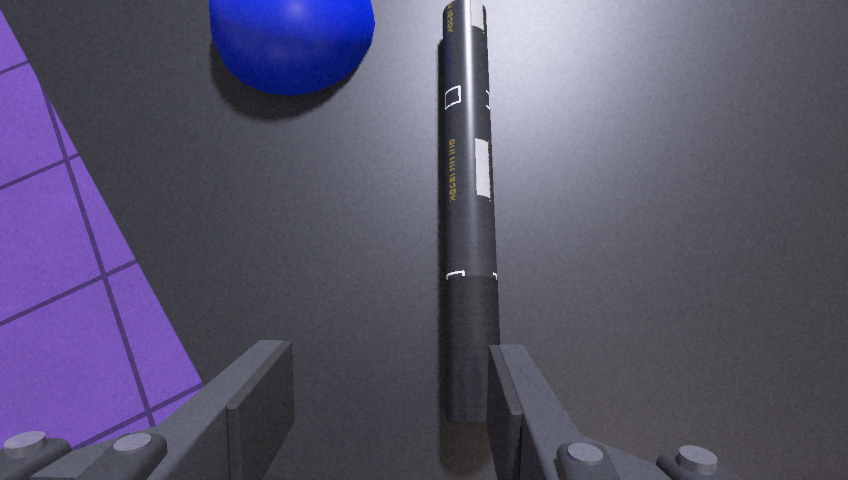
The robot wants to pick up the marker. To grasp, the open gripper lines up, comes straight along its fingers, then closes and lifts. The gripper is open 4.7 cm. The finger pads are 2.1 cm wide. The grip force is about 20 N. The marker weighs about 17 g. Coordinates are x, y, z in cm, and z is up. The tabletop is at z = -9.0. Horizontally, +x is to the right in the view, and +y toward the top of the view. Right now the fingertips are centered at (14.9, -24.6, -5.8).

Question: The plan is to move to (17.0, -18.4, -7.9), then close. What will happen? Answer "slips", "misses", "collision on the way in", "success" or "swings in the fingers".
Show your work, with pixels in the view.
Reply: Open fingertips: (393, 182) and (540, 184)
Their height above the table: 1.1 cm
Way in: clear.
The fingers overlap it by 1.0 cm from their tips.
Width at the pads: 1.5 cm
Once gripped, the pads press on it head-on.
Weight: about 17 g
Center of mass: (468, 192)
The pads can hold that.
Answer: success

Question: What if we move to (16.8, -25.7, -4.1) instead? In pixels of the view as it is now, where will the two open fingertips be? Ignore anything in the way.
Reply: (362, 434) and (594, 439)
